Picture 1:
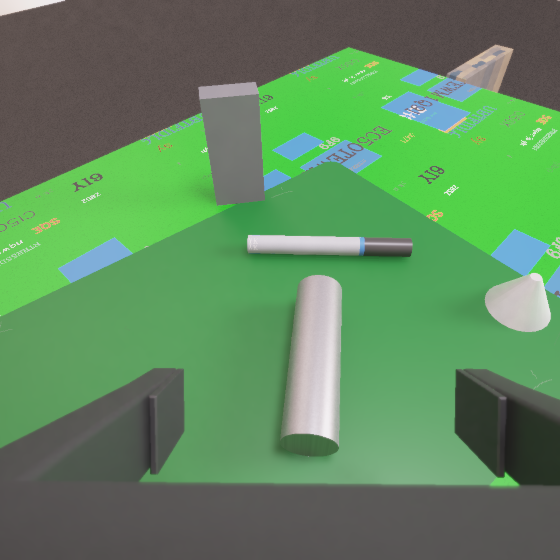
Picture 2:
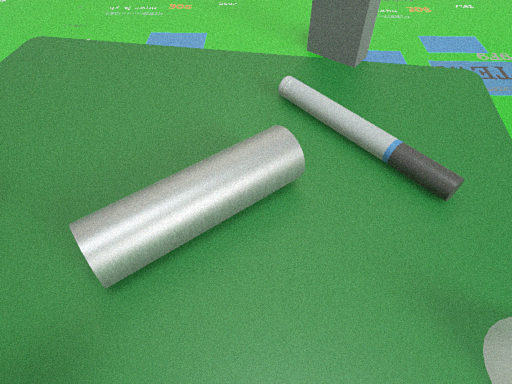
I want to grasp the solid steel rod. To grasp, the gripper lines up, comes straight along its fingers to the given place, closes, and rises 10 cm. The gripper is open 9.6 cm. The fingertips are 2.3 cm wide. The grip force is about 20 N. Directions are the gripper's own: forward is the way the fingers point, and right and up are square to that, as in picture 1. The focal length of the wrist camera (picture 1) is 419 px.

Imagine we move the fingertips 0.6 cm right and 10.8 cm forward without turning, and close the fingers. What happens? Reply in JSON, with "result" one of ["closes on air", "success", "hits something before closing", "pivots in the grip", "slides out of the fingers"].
{"result": "closes on air"}

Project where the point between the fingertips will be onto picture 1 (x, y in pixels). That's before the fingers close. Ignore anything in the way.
[315, 340]

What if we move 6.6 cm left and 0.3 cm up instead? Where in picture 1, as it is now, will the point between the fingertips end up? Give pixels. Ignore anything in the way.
[133, 392]

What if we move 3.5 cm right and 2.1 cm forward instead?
[401, 383]
